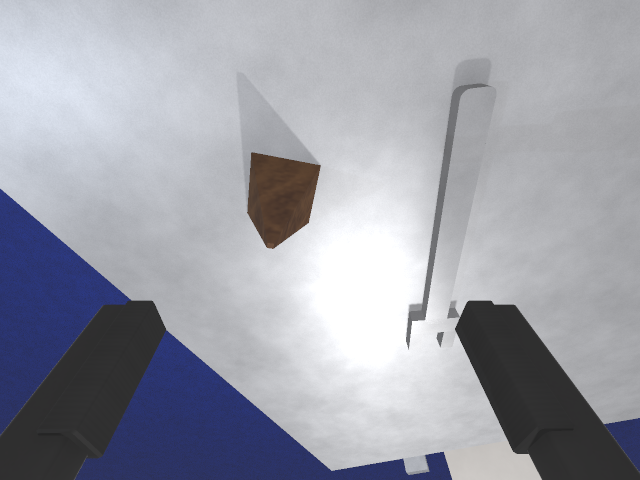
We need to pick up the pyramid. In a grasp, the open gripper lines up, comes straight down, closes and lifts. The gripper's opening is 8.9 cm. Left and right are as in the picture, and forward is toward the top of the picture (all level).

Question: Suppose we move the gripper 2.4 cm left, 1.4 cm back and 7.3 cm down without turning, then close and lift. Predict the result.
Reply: It's held firmly, and lifts cleanly.
